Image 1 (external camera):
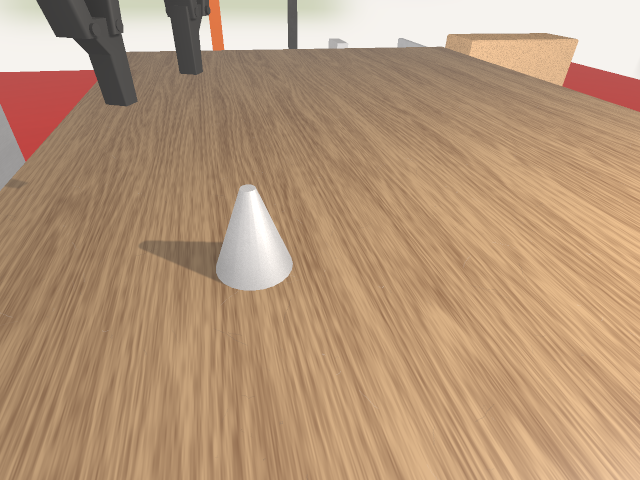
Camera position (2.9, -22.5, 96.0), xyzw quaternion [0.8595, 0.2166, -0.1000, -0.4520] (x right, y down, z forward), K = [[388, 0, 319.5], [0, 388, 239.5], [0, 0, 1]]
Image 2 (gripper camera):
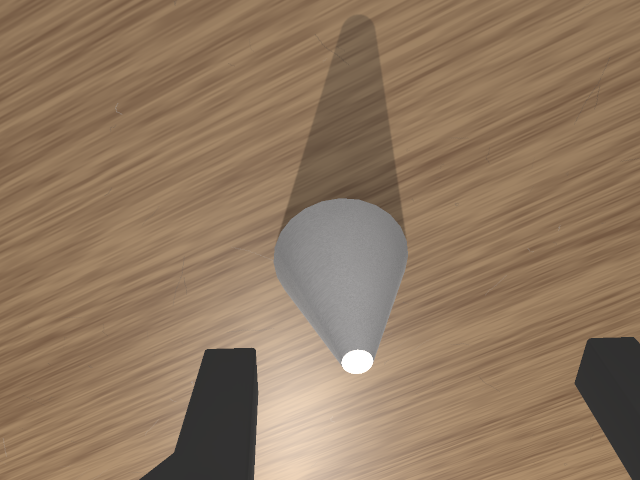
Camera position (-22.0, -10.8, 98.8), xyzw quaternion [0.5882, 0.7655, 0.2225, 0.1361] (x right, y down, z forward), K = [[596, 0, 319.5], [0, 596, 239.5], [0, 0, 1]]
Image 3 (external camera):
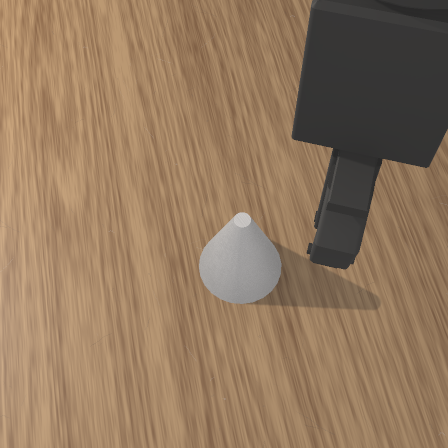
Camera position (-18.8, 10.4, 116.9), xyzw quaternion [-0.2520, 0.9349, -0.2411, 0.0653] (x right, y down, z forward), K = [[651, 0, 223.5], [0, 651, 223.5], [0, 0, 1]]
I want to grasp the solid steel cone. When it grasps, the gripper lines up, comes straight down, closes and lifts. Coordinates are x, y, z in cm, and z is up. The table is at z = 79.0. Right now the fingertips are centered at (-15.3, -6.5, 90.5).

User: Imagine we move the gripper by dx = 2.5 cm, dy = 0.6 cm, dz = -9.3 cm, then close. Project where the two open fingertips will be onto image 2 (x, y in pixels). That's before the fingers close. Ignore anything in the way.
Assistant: (267, 239) and (445, 235)

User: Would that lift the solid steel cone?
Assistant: No.
